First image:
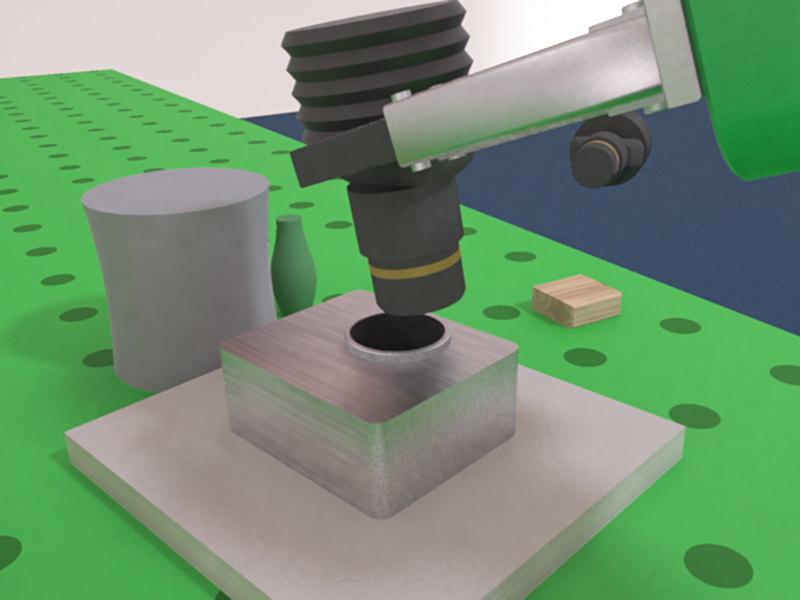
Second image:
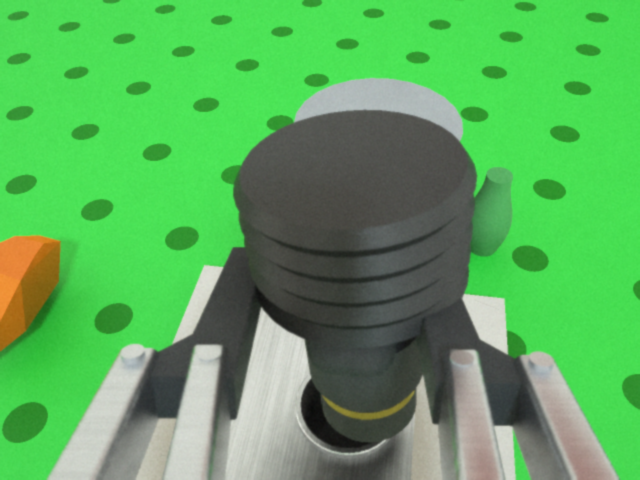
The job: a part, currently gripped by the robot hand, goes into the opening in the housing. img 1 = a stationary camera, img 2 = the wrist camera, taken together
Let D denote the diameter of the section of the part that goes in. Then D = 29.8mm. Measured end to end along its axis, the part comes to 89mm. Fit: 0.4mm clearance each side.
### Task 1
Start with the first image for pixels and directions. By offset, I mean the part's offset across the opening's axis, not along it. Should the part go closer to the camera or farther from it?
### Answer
Closer

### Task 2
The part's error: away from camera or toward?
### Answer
Away from the camera.

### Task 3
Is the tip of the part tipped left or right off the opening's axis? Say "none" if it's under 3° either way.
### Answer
Right

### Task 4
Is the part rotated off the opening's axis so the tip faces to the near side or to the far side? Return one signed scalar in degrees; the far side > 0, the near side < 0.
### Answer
-1
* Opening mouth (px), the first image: (397, 330)
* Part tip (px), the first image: (421, 297)
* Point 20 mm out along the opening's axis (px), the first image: (395, 273)
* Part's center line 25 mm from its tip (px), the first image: (408, 225)
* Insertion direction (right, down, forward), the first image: [0.03, 0.92, 0.38]
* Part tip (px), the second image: (369, 402)
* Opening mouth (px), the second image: (347, 403)
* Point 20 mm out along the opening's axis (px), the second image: (347, 371)
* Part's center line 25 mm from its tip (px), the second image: (365, 350)
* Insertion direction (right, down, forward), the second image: [0.03, 0.69, 0.72]
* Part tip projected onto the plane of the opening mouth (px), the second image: (368, 418)
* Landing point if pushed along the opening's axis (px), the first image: (422, 326)

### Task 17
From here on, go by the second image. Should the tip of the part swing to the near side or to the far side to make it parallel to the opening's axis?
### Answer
Far side

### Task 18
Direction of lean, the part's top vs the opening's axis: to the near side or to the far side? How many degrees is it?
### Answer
7° to the far side

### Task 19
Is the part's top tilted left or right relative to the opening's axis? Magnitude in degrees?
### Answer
4° left

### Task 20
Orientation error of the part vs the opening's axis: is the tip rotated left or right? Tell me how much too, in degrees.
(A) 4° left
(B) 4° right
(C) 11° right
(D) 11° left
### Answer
B
